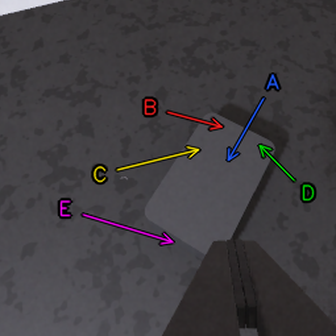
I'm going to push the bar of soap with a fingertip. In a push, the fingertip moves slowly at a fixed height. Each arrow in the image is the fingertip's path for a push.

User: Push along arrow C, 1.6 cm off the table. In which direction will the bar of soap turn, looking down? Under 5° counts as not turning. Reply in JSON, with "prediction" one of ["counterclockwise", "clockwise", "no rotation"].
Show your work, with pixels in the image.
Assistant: The push goes from [117, 169] to [198, 149].
In the image, it goes mostly right.
The center of mass is at [212, 184].
The push's line passes above the center of mass.
Pushing right, above the center of mass, turns it clockwise.
Answer: {"prediction": "clockwise"}
